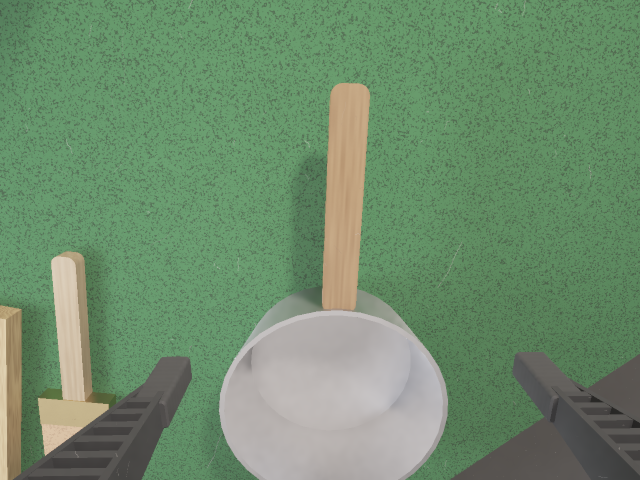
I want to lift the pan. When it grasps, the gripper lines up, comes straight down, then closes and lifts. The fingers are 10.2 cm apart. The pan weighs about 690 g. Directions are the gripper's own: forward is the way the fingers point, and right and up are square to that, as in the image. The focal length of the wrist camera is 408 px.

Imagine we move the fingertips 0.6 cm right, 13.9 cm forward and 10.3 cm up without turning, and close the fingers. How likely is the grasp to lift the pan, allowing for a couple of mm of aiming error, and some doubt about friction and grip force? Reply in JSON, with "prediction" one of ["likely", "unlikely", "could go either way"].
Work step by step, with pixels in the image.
Open fingertips: (255, 67) and (434, 65)
Their height above the table: 4.9 cm
Way in: clear.
Between the pads: nothing. They close 0.7 cm to the side of it.
Answer: {"prediction": "unlikely"}
